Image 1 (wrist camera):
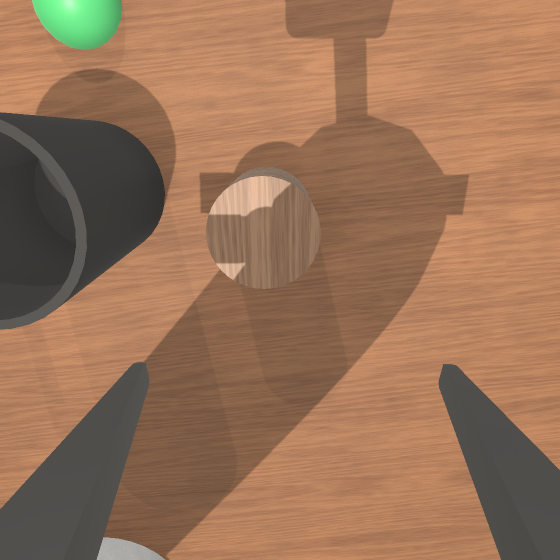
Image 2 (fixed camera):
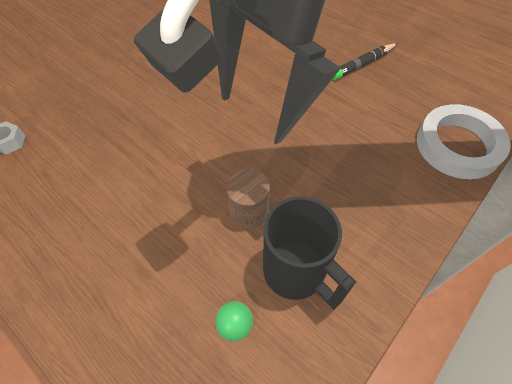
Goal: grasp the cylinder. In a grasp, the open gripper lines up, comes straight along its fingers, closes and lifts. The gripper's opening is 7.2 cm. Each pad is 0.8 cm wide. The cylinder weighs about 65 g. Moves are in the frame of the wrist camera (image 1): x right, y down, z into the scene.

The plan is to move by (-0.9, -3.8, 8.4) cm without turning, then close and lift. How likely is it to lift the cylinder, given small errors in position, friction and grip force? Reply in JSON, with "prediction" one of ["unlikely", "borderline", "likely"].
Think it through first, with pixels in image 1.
Open fingertips: (183, 243) and (349, 244)
Their height above the table: 5.6 cm
Way in: clear.
The fingers overlap it by 0.4 cm from their tips.
Width at the pads: 4.7 cm
Once gripped, the pads press on it about 5° from head-on.
Weight: about 65 g
Center of mass: (265, 222)
The pads can hold that.
Answer: {"prediction": "likely"}
